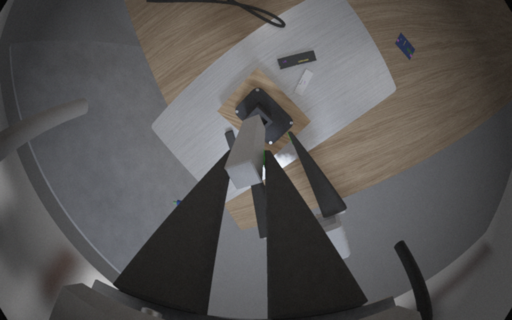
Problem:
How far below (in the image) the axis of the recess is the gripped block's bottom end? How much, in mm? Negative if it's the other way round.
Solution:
-8.2
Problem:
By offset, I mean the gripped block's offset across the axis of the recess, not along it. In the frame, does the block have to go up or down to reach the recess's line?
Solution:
It has to go down in the frame.
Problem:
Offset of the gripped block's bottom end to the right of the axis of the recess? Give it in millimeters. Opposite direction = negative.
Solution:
-1.2
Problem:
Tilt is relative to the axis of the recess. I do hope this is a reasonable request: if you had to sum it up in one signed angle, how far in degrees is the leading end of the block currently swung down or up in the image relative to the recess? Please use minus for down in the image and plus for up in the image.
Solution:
+6°
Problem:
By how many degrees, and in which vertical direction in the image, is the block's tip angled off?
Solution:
6° up
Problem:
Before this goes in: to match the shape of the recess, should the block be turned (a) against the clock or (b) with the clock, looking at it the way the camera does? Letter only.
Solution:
a
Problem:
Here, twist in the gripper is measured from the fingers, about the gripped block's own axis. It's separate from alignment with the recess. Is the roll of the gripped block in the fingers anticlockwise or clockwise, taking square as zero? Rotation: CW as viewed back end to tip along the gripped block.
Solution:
anticlockwise
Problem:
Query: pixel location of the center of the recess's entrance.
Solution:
(257, 122)
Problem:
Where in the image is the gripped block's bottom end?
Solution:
(254, 124)
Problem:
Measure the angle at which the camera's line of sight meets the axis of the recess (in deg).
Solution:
13
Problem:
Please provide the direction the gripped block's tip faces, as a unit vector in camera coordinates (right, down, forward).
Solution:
[0.06, -0.50, 0.86]
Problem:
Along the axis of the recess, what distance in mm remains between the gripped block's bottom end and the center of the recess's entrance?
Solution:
Can't tell exactly when looking along the axis: roughly 26 to 49 mm. A side view would help.
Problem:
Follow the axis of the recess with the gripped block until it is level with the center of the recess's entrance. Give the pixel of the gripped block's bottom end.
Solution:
(256, 115)
